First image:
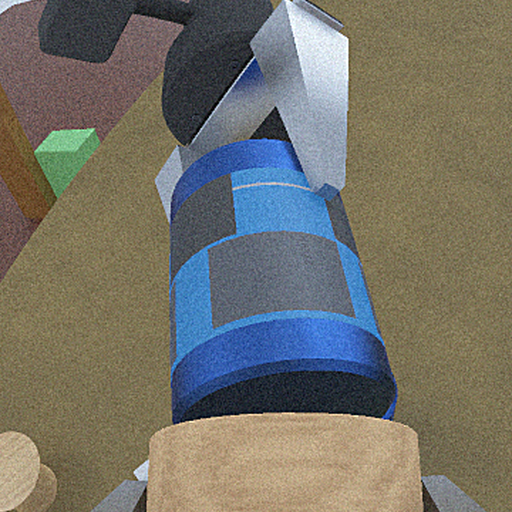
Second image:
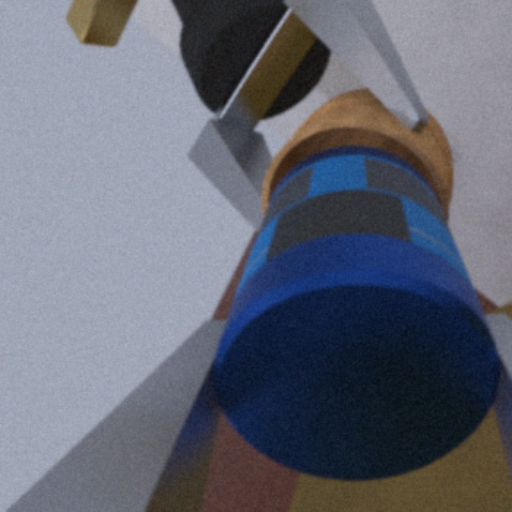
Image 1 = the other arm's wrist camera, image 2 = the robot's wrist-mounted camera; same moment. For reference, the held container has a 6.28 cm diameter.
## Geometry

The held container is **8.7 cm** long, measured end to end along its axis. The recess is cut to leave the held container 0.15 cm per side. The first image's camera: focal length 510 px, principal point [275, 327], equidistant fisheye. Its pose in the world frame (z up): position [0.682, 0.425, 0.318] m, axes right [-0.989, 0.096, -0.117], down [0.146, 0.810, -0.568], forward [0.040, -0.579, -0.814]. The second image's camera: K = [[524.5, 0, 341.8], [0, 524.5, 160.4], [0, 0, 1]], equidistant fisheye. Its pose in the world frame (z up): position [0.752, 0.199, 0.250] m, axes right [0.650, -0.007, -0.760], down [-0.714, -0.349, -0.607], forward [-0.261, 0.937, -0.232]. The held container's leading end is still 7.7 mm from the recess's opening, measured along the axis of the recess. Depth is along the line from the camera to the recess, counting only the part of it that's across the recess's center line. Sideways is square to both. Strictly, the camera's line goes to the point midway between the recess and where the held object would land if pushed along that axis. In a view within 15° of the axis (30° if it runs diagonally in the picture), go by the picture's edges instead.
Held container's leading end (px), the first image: [286, 421]
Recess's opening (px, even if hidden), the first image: [283, 446]
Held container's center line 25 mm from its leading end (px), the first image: [275, 345]
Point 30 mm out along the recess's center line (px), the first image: [282, 343]
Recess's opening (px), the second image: [352, 213]
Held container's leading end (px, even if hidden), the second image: [353, 228]
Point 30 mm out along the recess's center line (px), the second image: [335, 250]
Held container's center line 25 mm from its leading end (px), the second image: [354, 262]
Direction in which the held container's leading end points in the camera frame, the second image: [0.01, -0.30, 0.95]
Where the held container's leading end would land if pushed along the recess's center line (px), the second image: [357, 219]
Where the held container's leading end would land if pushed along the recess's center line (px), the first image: [287, 448]
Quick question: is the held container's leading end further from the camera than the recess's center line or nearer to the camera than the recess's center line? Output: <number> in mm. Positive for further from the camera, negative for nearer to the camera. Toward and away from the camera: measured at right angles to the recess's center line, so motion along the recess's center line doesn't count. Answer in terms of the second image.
1.6
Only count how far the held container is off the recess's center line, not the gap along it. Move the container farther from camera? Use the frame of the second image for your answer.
No
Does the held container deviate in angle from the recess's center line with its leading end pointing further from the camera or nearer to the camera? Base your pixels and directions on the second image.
Further
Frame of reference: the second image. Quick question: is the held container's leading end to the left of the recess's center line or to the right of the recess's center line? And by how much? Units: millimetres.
2.5 mm right
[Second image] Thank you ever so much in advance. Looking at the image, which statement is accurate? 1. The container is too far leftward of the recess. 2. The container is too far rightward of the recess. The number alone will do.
2
